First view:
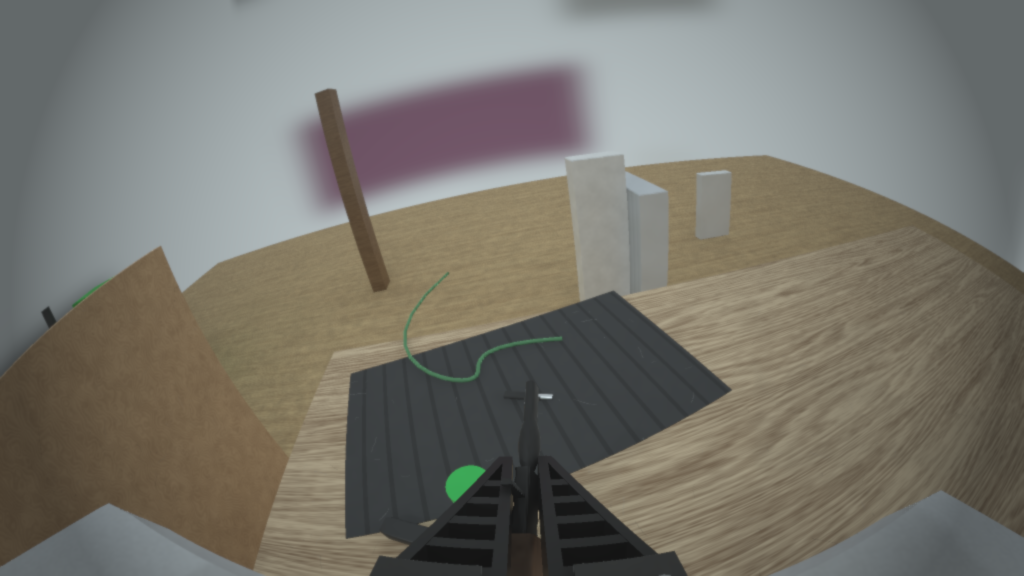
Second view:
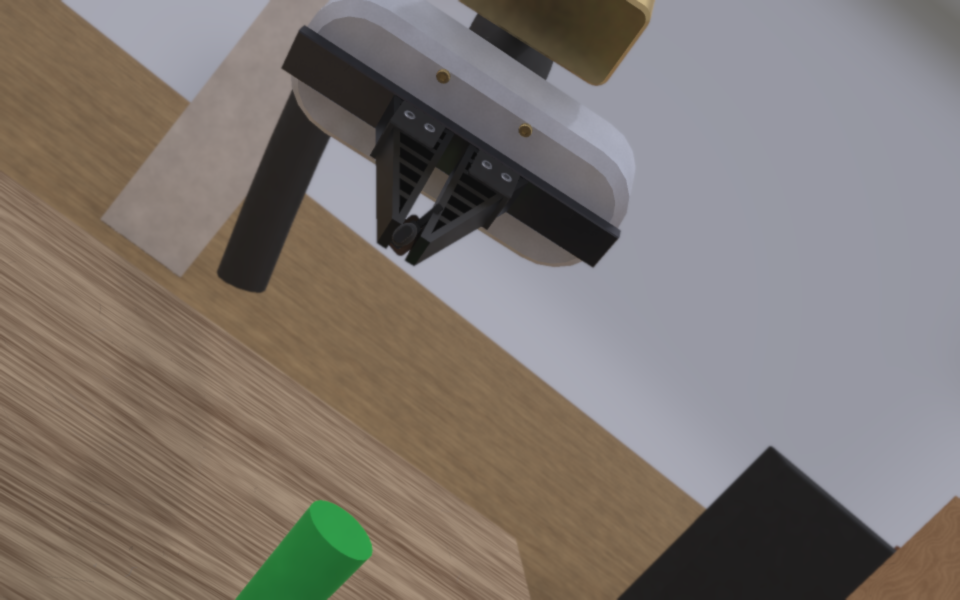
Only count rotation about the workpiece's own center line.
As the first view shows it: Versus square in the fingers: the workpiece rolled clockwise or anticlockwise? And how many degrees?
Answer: Anticlockwise, 18 degrees
